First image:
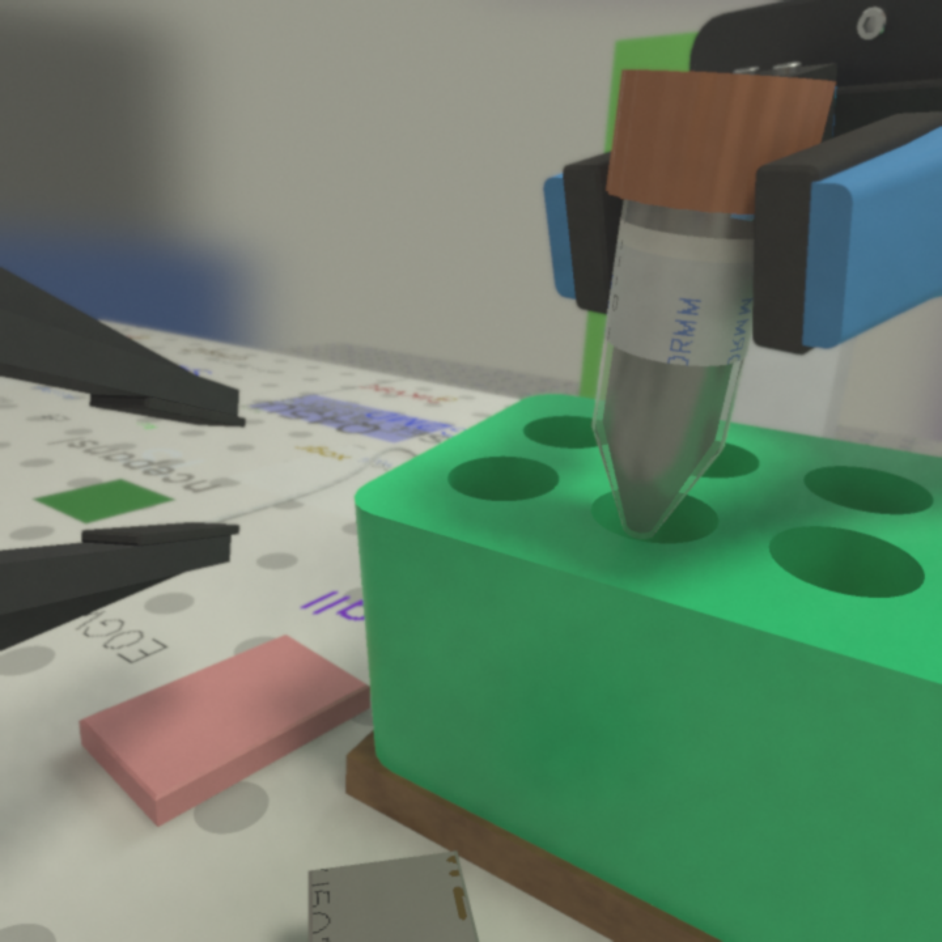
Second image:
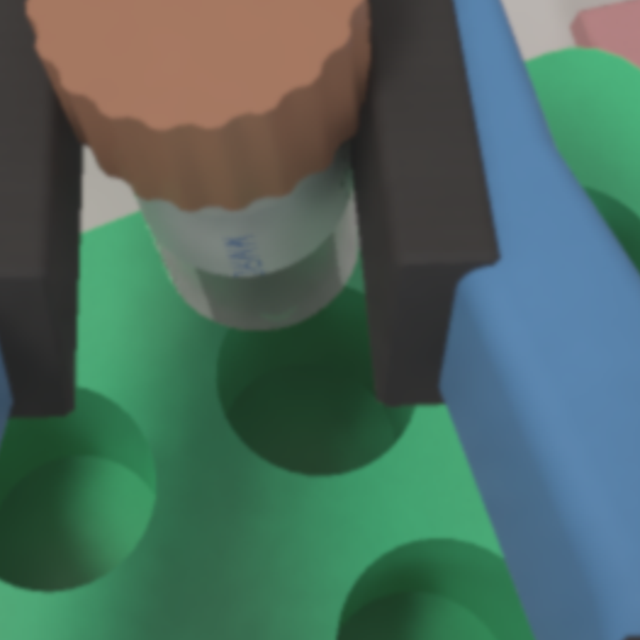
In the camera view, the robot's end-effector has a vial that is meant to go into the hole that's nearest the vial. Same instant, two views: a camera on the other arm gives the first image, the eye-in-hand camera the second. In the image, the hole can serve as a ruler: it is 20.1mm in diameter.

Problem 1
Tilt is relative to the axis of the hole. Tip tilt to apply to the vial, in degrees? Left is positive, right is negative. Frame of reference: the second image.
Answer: +6°
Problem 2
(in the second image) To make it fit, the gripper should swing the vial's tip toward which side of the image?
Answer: Left
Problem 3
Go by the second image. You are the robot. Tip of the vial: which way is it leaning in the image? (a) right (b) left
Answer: a
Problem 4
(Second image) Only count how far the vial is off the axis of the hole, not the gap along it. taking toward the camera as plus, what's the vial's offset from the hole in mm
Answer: -7 mm
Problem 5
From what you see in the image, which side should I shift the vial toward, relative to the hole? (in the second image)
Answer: The right
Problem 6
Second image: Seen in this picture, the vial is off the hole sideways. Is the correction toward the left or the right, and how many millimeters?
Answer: Toward the right, 5 mm
